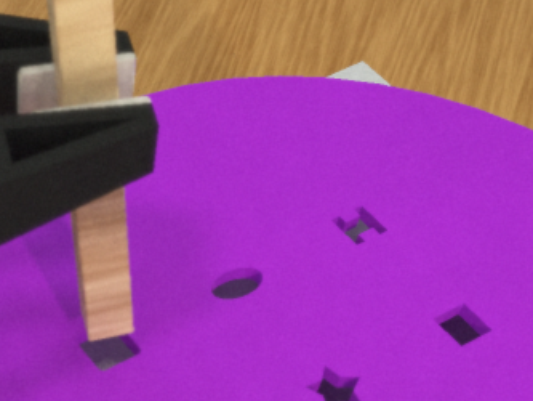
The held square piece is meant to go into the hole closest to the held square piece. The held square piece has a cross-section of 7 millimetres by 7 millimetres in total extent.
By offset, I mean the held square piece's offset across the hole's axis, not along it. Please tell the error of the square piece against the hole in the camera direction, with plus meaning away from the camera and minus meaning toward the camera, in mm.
+0.8 mm
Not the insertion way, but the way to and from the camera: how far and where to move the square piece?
0.8 mm closer to the camera
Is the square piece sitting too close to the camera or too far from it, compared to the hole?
Too far
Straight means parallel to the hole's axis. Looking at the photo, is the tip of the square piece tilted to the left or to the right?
To the right.
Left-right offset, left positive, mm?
0.8 mm
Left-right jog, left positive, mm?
-0.8 mm
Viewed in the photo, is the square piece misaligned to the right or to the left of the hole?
Left
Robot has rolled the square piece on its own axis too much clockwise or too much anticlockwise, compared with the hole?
clockwise
